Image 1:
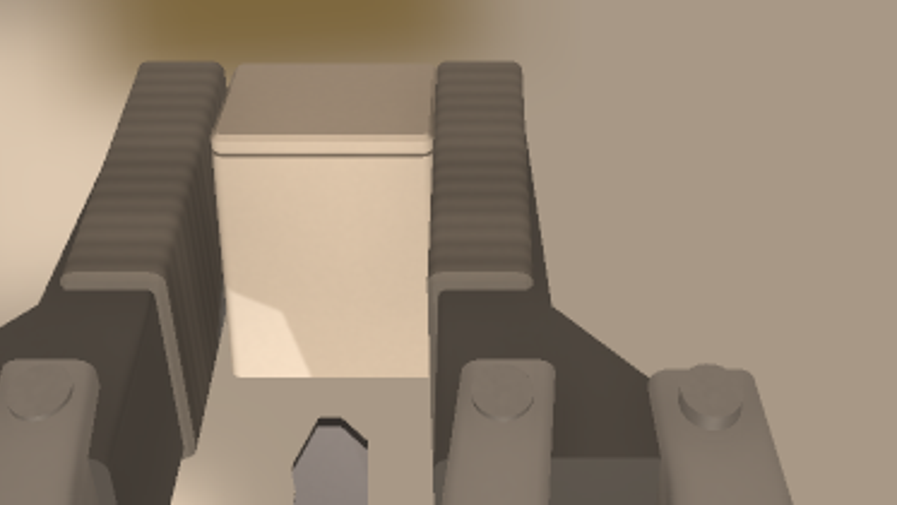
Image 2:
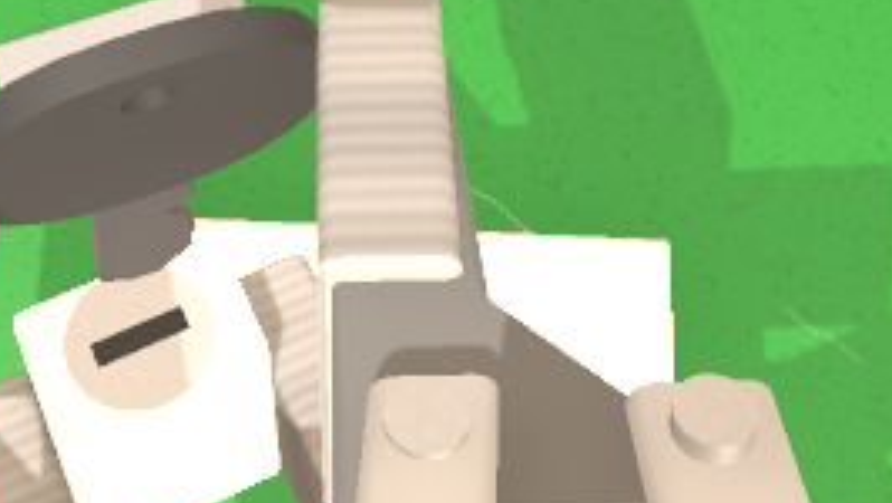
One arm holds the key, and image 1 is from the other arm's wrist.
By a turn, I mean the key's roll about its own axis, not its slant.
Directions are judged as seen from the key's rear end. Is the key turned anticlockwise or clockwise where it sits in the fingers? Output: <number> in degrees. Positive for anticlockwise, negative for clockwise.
+19.6
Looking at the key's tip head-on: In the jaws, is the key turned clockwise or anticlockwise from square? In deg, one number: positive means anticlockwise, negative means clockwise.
-19.6
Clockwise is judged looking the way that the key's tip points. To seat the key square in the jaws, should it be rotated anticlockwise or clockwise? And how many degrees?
Clockwise, 19.6°
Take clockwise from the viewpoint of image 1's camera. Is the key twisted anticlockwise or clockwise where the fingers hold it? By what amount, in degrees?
Clockwise, 19.6°
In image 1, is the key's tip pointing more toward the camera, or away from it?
Toward
